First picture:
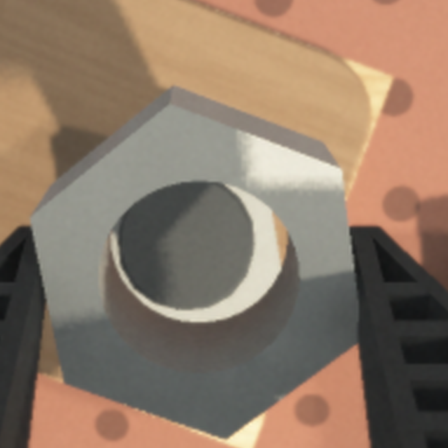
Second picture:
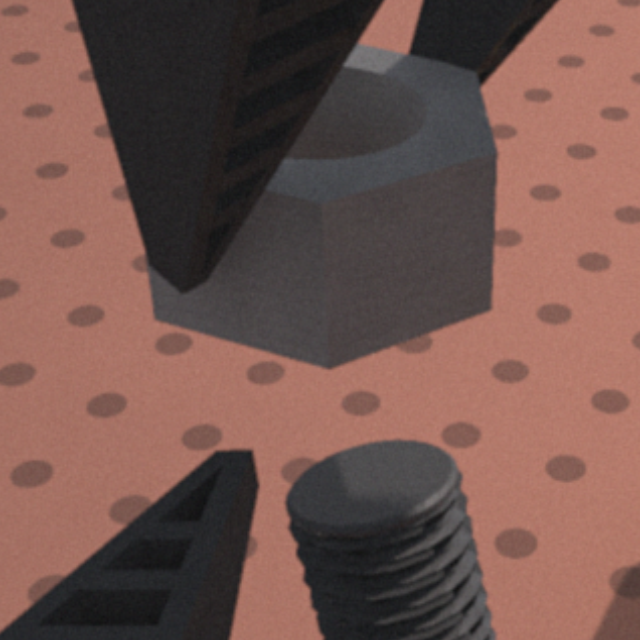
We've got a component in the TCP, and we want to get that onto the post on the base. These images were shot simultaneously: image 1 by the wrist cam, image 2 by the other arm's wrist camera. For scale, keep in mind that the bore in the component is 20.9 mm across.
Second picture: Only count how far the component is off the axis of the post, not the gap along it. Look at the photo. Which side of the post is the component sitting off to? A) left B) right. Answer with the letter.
B

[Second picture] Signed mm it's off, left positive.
-0.7 mm

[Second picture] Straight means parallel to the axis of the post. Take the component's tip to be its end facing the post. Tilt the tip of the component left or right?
Right

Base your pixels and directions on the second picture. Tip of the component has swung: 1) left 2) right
1

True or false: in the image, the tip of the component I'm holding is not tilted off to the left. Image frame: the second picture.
False

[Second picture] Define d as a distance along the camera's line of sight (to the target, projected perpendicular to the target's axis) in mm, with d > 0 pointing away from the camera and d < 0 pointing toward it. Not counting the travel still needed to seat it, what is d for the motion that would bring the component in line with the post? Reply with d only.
-0.9

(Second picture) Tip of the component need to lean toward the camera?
Yes

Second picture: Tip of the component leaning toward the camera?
No

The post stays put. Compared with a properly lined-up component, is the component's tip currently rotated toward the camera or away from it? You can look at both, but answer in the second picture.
The tip is rotated 12° away from the camera.
